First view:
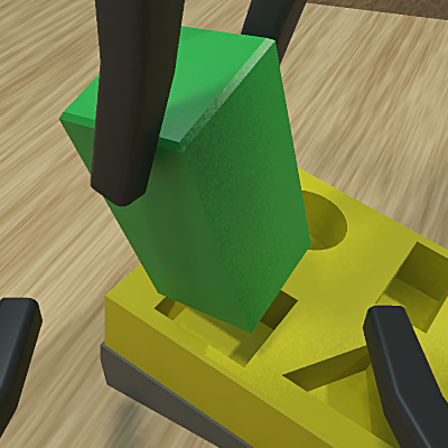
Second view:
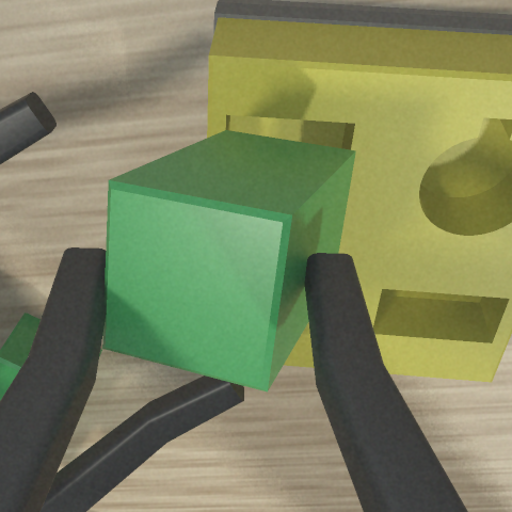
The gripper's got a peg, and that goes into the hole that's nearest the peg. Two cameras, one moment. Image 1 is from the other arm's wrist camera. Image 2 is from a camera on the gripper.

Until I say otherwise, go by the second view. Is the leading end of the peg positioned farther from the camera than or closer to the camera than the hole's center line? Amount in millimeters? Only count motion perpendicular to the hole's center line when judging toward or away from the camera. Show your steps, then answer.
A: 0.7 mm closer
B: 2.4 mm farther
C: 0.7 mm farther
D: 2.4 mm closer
The second view: leading end at (281, 204), hole at (284, 175)
The first view: leading end at (234, 271), hole at (228, 304)
Let g be the gap along the axis, d the offset away from the second view's camera, and s the offset to the right in the second view
s ≈ -0.6 mm
In the second view it looks 7.7 mm out along the axis: 0.51 g + 0.86 d = 7.7
In the first view it looks 10.2 mm out along the axis: 0.64 g - 0.23 d + 0.73 s = 10.2
Solving: g = 16.4 mm, d = -0.7 mm
=> A

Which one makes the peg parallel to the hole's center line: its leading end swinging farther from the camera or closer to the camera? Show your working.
Leading end at (281, 204)
50 mm back along its center line: (219, 260)
If it were straight, that would be at (277, 331)
The difference has a component of 57.2 px closer to the camera
At about 3.63 px/mm, that's 57.2 / 3.63 = 15.8 mm
Its rear end leans asin(15.8 / 50) = 18° that way, so its leading end points farther from the camera
=> closer

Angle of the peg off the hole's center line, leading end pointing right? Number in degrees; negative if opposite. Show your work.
Leading end at (281, 204)
50 mm back along its center line: (219, 260)
If it were straight, that would be at (277, 331)
The difference has a component of 58.7 px left
At about 4.76 px/mm, that's 58.7 / 4.76 = 12.3 mm
Its rear end leans asin(12.3 / 50) = 14° that way, so its leading end points right
=> 14

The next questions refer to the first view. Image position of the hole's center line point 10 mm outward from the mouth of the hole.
(233, 284)

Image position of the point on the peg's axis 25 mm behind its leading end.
(214, 215)

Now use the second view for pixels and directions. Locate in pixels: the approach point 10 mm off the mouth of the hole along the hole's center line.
(284, 193)

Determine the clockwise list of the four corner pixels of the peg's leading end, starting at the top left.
(231, 134), (351, 154), (331, 272), (219, 248)

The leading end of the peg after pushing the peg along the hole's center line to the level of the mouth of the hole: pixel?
(282, 172)

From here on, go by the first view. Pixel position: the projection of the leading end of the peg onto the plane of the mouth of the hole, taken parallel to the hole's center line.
(225, 304)
